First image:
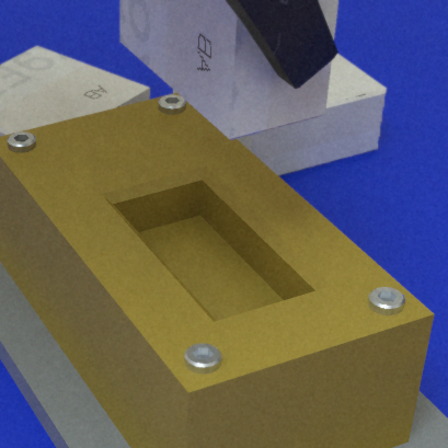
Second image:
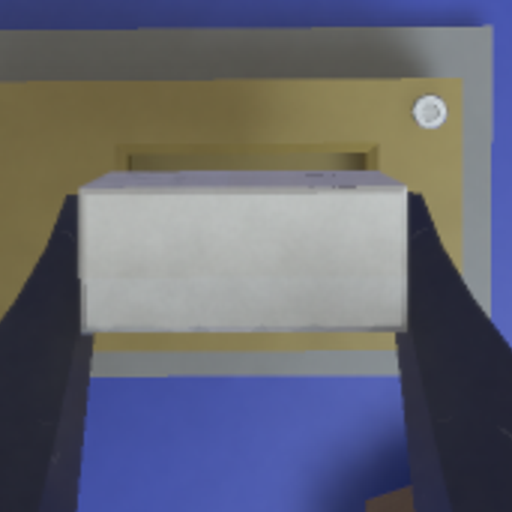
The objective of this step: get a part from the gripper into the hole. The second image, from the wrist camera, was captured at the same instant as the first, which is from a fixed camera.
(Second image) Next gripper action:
It's lined up and straight, so slide it straight in.
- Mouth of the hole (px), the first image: (209, 237)
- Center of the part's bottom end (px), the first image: (216, 79)
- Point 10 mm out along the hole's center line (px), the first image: (212, 189)
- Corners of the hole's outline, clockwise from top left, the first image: (113, 196), (202, 172), (317, 283), (217, 313)
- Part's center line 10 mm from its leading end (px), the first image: (219, 23)
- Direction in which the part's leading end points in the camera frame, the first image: [0.05, 0.78, 0.62]
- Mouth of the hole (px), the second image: (247, 211)
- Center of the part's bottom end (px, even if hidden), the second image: (244, 229)
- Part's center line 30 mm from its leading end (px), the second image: (243, 252)
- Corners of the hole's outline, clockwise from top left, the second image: (125, 154), (368, 153), (368, 268), (127, 269)
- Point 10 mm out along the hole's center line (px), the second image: (247, 216)
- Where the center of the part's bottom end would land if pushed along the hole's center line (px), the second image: (244, 212)
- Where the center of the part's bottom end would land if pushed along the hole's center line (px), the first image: (207, 236)
